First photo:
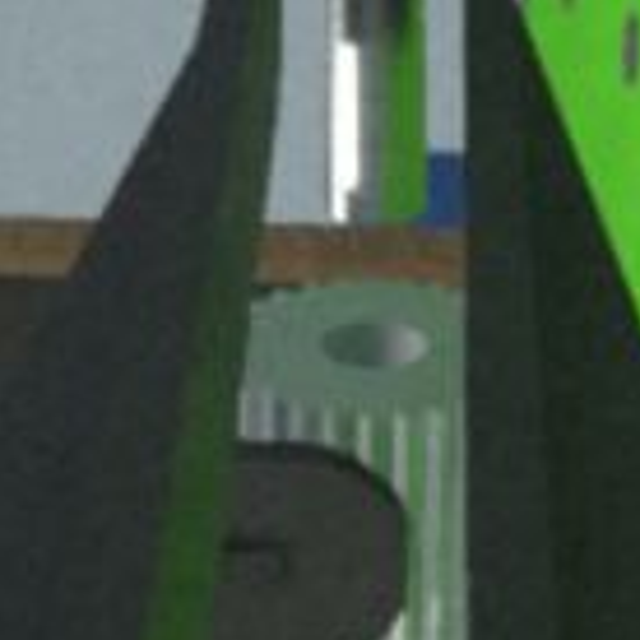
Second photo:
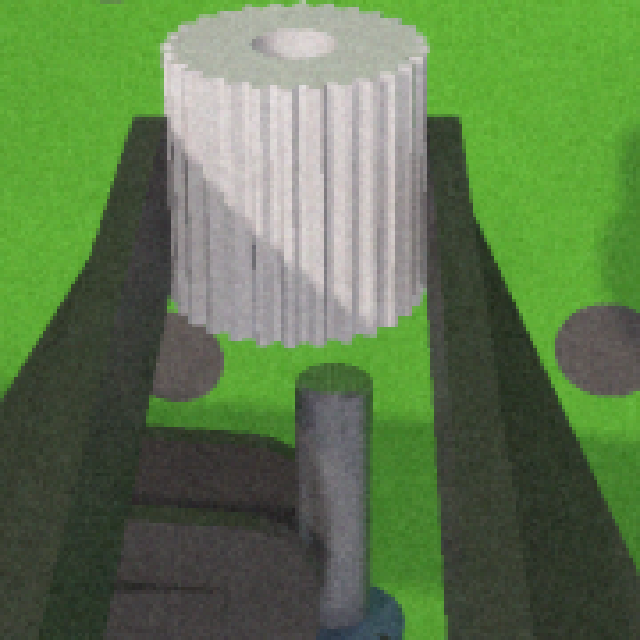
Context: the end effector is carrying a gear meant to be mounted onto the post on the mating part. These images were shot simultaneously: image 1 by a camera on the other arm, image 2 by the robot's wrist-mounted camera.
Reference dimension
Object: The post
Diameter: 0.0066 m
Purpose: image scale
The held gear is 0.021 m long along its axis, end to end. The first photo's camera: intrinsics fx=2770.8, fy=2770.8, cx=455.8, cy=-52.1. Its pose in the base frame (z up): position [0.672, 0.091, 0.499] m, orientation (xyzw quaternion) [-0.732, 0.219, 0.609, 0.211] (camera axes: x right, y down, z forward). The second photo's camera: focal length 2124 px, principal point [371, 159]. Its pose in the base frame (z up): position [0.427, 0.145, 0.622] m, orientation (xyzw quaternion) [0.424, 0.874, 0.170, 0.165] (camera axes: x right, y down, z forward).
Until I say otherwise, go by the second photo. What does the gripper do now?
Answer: Move the gear 3.0 mm right. Then guide it straight on.
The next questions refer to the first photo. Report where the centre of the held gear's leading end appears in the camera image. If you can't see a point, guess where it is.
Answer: [373, 344]
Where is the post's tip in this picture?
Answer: [375, 210]
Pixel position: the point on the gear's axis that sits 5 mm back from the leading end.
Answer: [372, 414]
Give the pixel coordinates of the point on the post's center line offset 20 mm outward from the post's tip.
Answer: [378, 485]
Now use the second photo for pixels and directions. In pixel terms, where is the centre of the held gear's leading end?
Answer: [297, 289]
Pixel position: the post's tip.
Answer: [333, 378]
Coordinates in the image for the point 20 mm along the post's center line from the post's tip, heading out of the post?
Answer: [335, 153]
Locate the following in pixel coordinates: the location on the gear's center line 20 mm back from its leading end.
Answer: [295, 59]
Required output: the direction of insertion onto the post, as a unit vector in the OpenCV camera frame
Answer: [-0.01, 0.93, 0.36]
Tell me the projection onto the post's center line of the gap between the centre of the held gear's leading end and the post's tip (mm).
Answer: 8.1 mm
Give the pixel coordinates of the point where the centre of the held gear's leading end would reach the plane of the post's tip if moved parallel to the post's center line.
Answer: [298, 378]
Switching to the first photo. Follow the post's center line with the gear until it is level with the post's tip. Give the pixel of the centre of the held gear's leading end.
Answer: [372, 229]
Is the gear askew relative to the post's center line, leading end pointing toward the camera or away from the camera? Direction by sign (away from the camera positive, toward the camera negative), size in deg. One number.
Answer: 0.5
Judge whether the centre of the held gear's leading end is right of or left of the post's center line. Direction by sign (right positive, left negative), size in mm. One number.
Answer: -0.2
